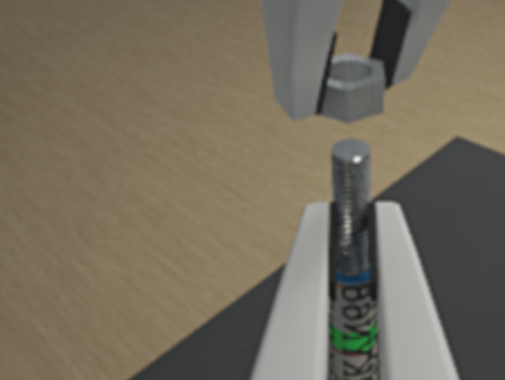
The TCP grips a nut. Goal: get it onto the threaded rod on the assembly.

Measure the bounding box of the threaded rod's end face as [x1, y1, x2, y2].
[331, 138, 370, 159]
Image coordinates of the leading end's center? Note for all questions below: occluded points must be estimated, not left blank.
[348, 104]
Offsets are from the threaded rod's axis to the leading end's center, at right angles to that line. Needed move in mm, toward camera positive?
-1.4 mm
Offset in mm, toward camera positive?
1.4 mm
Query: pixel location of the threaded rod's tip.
[350, 148]
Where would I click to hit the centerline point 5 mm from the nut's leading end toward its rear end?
[348, 79]
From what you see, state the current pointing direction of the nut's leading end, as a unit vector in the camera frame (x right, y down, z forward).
[0.01, 0.91, 0.42]
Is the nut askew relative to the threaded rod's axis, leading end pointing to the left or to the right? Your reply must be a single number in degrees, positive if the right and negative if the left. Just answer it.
0.0
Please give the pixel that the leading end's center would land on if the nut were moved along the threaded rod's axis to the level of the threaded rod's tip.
[349, 152]
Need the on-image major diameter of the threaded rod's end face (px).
39 px
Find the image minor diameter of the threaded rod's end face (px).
22 px
